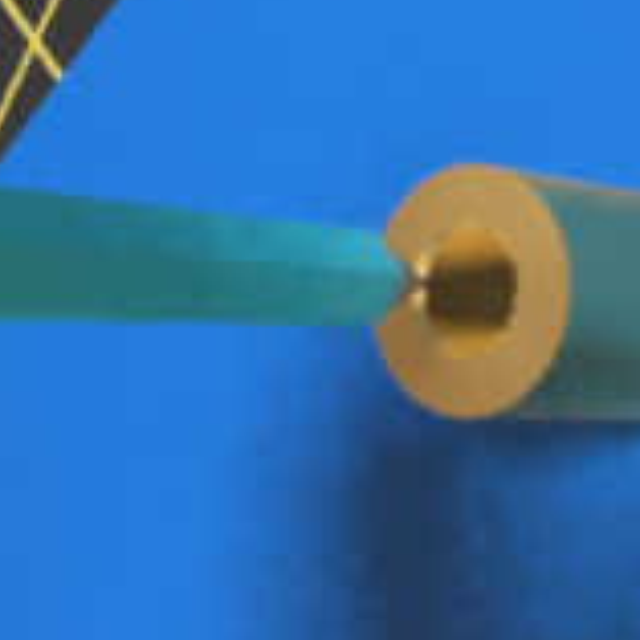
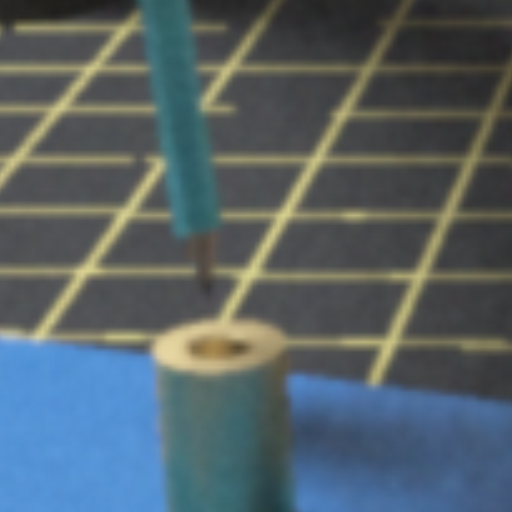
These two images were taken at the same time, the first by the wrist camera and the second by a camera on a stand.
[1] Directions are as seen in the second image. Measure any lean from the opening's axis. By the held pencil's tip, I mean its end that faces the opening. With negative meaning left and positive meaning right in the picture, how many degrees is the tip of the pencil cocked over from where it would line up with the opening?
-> 5°

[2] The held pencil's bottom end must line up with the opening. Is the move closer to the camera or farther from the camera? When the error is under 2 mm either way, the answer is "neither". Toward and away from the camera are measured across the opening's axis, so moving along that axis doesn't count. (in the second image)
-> Closer

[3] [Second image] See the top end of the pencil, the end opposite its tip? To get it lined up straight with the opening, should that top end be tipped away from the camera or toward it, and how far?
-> Toward the camera, 14 degrees.

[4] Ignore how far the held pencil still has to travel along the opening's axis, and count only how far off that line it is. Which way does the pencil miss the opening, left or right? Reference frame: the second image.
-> left

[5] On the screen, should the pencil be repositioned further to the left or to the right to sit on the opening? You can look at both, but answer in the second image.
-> It should be repositioned further to the right.
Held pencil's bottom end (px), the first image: x=424, y=283
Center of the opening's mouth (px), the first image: x=463, y=289
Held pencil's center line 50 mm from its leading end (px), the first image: x=122, y=263
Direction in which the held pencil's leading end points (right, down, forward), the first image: [0.63, 0.06, 0.77]
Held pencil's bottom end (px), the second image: x=208, y=296
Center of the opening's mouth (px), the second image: x=219, y=345
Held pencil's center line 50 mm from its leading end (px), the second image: x=171, y=58
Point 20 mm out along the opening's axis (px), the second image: x=213, y=255
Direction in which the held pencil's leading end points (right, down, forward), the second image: [0.16, 0.98, 0.09]
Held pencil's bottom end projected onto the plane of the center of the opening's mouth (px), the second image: x=212, y=341
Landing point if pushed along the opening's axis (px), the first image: x=486, y=289

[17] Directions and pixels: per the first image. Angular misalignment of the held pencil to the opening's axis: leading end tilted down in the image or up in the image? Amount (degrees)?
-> Up, 1°

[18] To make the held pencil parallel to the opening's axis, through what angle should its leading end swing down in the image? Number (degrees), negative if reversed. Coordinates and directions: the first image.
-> +1

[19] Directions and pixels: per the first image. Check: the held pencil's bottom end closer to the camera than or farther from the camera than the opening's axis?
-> Closer

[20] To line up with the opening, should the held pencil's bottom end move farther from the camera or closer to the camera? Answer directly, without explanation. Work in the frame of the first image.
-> Farther
